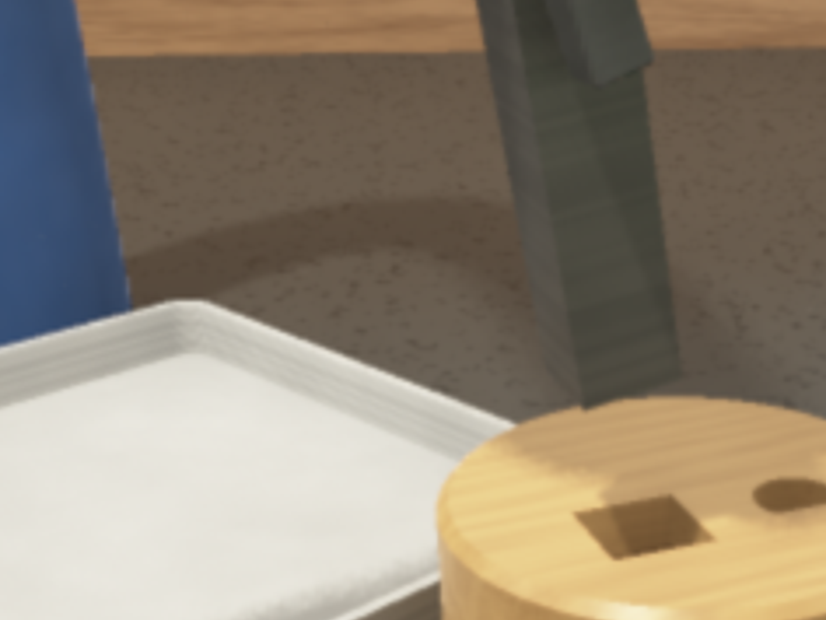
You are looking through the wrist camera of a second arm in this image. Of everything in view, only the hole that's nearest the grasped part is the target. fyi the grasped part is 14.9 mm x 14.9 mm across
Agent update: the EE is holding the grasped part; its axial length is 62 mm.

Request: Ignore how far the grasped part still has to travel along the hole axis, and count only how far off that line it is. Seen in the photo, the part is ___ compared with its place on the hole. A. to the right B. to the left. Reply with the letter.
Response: B
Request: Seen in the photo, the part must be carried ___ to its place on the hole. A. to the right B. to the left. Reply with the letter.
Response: A
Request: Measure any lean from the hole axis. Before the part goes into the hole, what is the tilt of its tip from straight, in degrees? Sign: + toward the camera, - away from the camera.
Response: -6°
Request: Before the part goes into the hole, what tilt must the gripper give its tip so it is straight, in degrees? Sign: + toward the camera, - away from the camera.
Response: +6°
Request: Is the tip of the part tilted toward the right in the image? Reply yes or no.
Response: yes
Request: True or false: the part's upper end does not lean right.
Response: true
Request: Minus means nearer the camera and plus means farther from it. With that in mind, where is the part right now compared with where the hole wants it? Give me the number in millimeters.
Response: -1.9 mm
